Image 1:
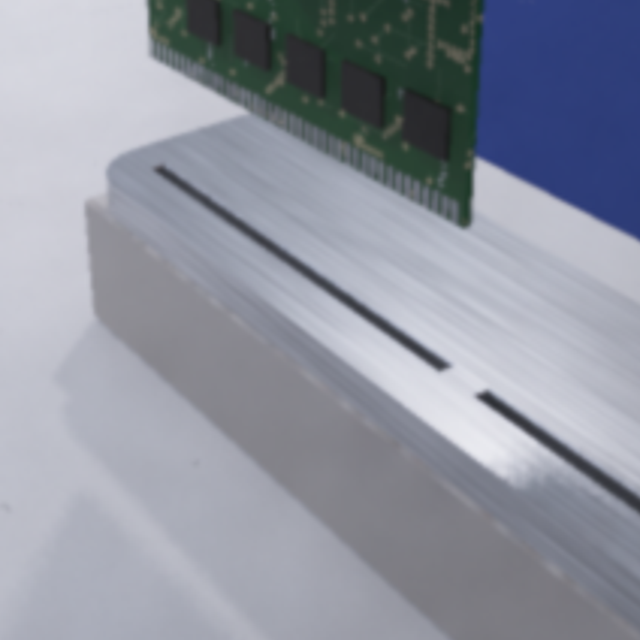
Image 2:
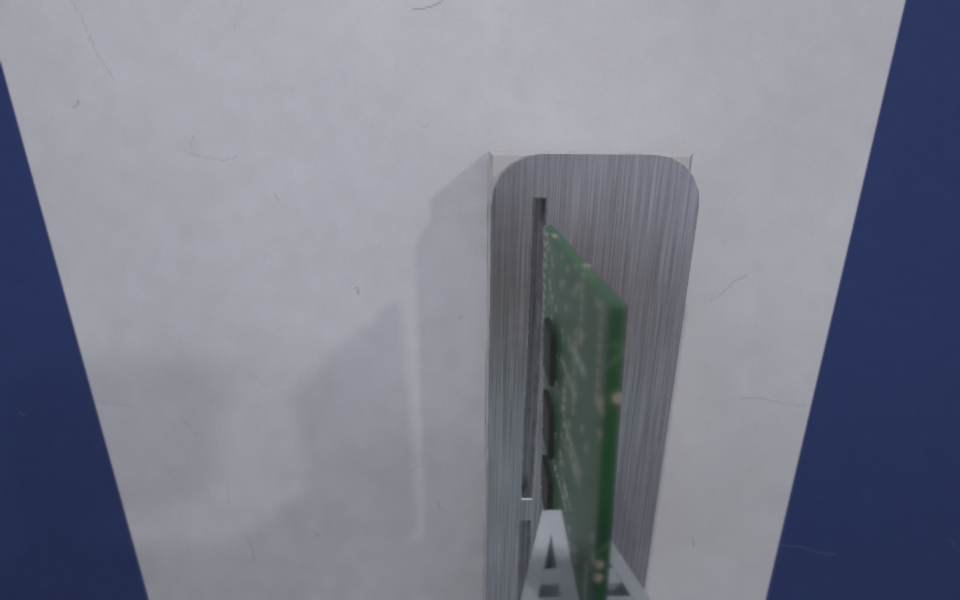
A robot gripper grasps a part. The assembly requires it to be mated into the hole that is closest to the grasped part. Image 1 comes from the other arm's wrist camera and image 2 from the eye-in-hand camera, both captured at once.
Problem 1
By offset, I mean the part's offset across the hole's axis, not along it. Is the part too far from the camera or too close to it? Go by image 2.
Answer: Too far from the camera, by 1.8 mm.
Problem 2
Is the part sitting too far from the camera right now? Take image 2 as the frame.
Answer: Yes
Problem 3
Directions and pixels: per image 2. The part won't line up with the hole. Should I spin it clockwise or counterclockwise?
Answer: Spin it 1.9° clockwise.
